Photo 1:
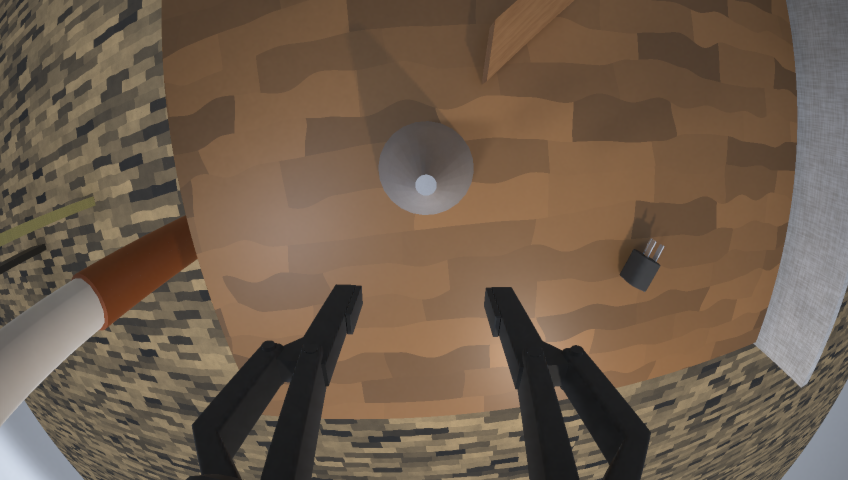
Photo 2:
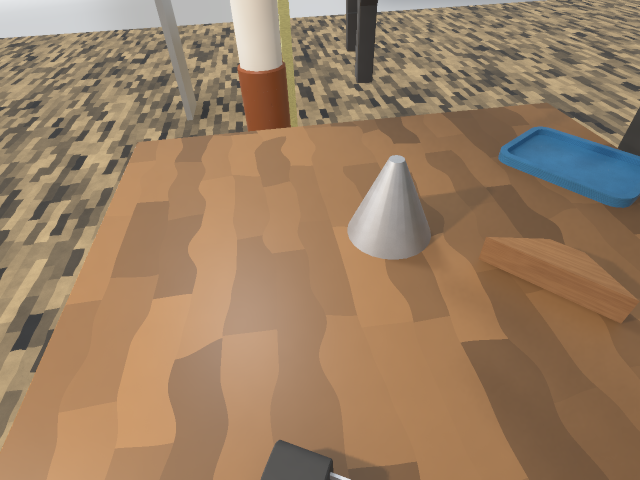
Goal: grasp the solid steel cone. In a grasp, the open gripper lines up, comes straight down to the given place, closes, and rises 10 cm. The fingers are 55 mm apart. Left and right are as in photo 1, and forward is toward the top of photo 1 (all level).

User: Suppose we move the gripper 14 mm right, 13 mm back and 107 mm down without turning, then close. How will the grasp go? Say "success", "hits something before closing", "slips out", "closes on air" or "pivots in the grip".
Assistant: closes on air

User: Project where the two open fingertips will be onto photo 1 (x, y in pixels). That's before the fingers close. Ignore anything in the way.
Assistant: (405, 242) and (479, 243)
